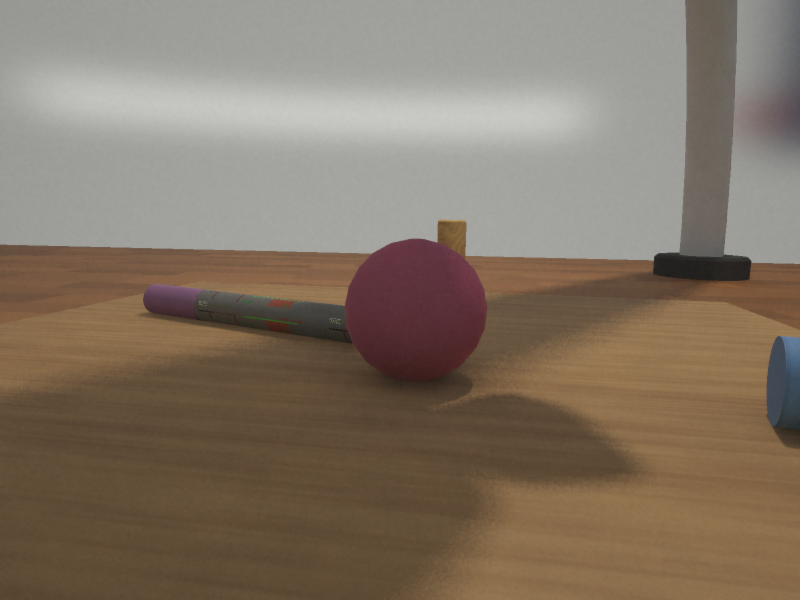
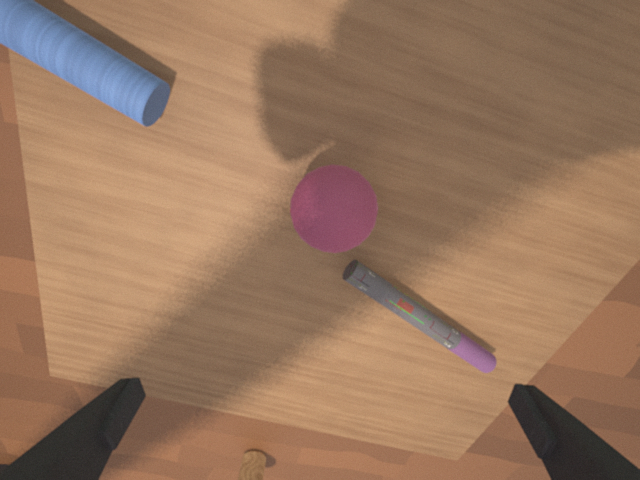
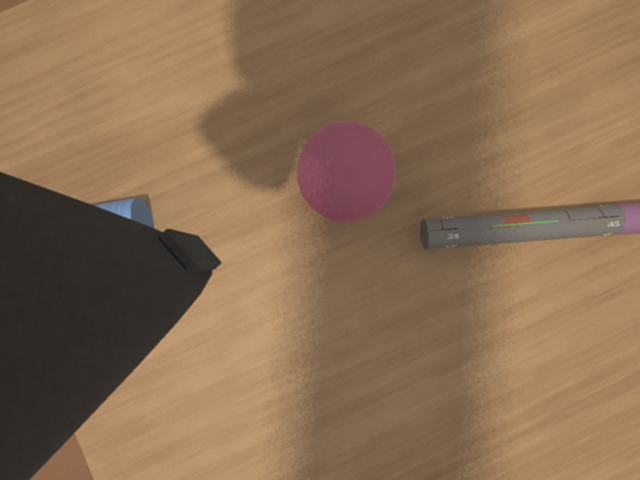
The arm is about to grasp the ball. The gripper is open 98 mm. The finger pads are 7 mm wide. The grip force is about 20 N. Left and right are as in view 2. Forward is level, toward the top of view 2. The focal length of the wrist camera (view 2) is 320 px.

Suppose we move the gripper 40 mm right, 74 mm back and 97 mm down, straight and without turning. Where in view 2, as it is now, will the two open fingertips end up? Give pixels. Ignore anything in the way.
(311, 334) and (464, 336)

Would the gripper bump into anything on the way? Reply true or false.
false
